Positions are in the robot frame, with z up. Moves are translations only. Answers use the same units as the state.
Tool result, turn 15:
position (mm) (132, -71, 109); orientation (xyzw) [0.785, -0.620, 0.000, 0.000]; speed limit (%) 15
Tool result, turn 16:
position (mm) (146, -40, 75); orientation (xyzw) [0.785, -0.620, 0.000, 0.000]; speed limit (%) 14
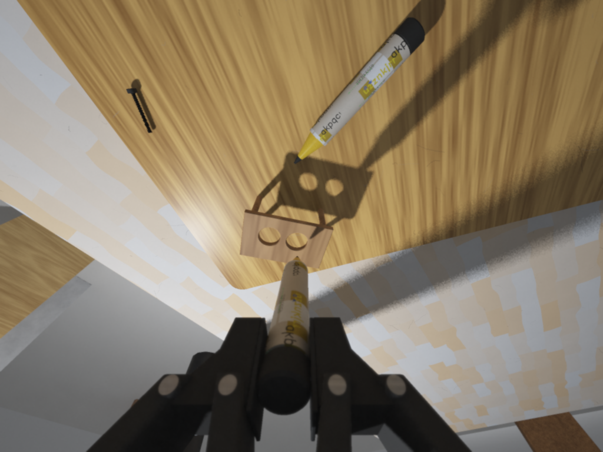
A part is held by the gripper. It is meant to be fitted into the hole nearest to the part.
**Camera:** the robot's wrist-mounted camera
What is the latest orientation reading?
[0.785, -0.620, 0.000, 0.000]

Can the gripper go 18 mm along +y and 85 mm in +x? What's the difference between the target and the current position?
(85, 18, 0)

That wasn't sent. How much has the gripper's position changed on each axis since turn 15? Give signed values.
(14, 31, -34)

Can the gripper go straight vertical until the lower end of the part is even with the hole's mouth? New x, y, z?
(146, -40, 64)
